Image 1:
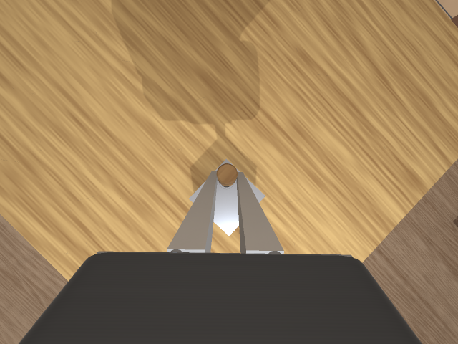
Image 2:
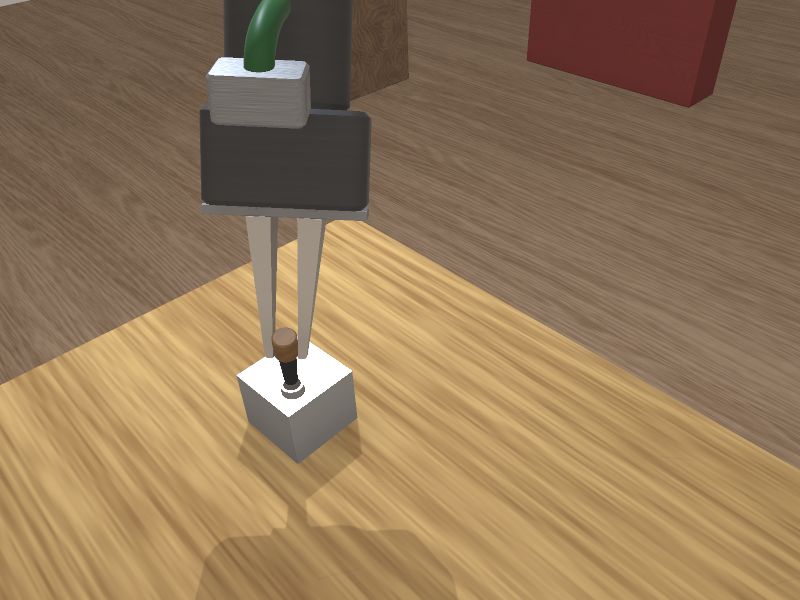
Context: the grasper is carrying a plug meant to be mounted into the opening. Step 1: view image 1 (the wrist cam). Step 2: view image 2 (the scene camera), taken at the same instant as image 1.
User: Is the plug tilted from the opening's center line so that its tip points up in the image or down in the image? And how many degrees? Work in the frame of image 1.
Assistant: Down, 11 degrees
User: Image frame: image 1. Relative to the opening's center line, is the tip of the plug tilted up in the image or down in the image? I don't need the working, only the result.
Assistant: Down
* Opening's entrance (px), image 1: (226,181)
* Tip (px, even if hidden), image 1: (226,181)
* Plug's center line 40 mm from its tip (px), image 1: (227,174)
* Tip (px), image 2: (291,379)
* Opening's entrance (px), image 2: (292,384)
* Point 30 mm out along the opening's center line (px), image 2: (285,350)
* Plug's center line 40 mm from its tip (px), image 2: (285,342)
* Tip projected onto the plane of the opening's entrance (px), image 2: (292,384)
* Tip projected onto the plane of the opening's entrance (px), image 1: (226,181)
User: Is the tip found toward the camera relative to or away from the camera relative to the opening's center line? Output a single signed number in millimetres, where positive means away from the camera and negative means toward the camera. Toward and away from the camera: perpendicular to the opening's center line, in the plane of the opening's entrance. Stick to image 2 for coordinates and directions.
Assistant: 0
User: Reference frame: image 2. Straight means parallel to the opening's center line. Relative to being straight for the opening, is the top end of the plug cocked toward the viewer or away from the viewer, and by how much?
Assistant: Toward the viewer, 11°
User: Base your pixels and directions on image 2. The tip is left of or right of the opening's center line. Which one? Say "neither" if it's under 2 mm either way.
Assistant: neither
